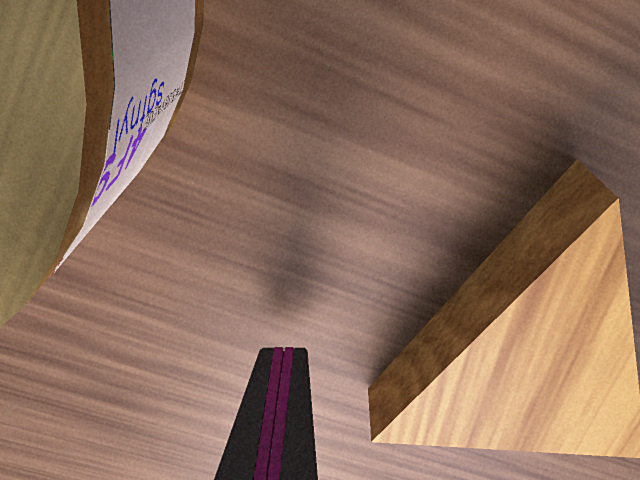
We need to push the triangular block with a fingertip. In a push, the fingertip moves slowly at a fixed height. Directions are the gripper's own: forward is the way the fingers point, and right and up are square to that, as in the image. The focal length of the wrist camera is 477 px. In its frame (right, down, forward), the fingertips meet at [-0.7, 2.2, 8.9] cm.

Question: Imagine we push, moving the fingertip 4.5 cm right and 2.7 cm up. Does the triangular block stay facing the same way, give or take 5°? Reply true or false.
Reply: false

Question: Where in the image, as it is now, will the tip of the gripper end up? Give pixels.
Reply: [565, 231]

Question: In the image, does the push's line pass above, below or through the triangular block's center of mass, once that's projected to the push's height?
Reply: Above it

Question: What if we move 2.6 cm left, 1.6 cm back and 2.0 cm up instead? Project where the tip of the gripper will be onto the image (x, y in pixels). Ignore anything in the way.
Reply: [78, 338]

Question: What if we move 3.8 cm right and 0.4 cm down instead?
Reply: [486, 372]
